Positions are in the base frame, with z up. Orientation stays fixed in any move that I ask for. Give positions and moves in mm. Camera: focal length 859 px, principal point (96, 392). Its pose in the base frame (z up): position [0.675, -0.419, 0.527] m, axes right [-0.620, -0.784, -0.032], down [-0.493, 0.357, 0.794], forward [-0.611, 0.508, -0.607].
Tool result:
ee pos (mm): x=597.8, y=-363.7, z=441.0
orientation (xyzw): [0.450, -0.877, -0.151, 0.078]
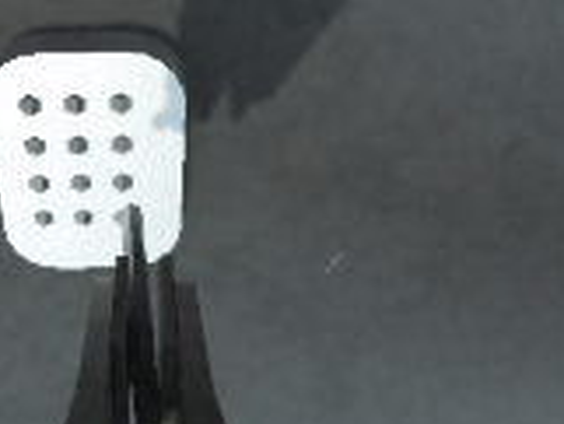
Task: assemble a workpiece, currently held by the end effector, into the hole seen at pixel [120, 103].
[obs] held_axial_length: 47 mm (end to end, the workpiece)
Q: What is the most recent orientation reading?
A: [0.450, -0.877, -0.151, 0.078]
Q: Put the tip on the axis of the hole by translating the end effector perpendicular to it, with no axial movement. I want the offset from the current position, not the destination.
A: x=7.3, y=-2.9, z=0.0
